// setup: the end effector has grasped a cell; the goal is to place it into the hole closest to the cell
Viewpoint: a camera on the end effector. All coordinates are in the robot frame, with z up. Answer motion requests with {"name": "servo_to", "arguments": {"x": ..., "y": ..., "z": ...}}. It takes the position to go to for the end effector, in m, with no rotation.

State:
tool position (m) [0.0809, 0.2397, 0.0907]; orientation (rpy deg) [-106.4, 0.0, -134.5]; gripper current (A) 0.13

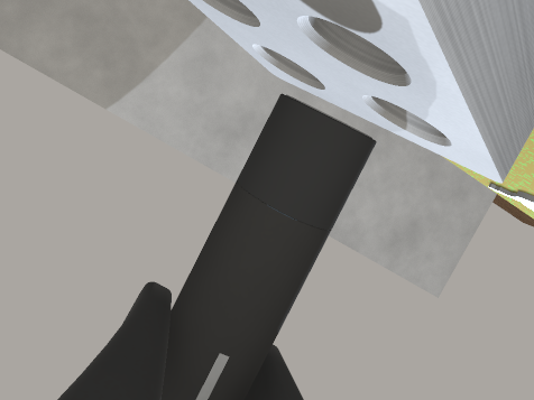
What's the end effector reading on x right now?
0.0809 m

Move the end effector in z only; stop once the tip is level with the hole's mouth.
{"name": "servo_to", "arguments": {"x": 0.0809, "y": 0.2397, "z": 0.0783}}
